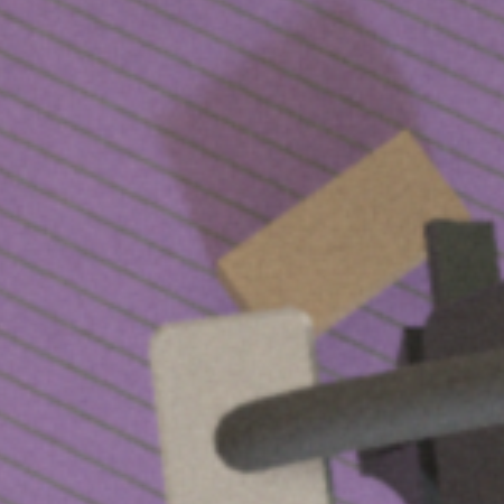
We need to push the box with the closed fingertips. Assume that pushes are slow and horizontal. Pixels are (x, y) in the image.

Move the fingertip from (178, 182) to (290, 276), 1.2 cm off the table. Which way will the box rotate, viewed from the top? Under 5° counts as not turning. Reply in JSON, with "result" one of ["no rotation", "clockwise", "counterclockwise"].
{"result": "counterclockwise"}
